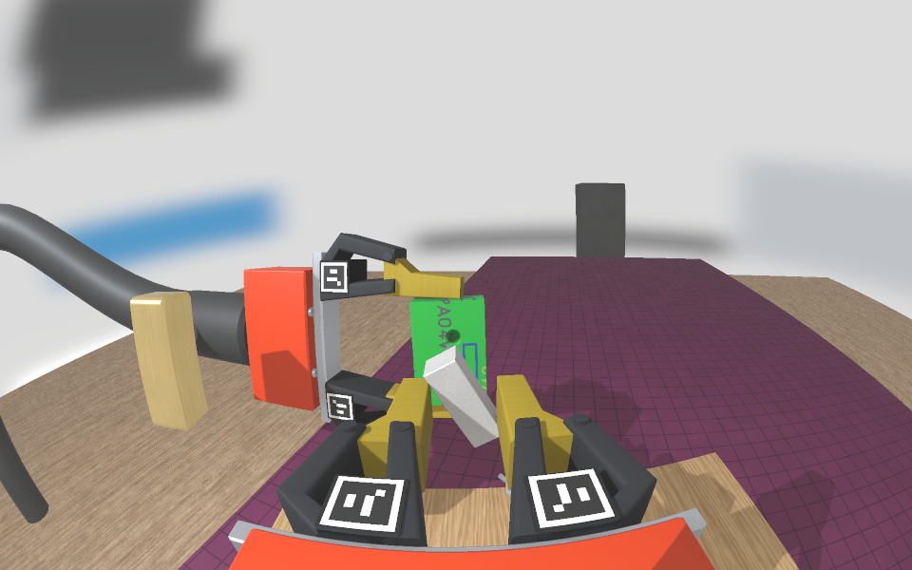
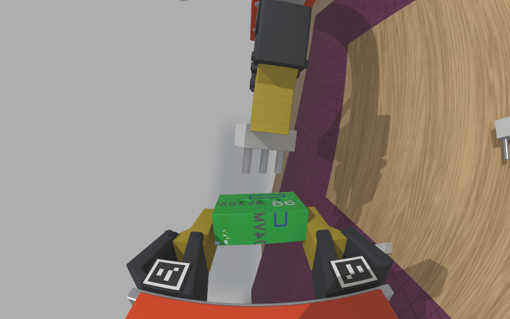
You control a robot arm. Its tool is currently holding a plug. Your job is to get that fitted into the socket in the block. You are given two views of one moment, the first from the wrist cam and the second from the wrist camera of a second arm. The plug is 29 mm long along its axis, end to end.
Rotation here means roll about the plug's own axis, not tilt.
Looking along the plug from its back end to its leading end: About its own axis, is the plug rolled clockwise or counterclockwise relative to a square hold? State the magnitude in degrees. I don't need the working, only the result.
counterclockwise, 28°
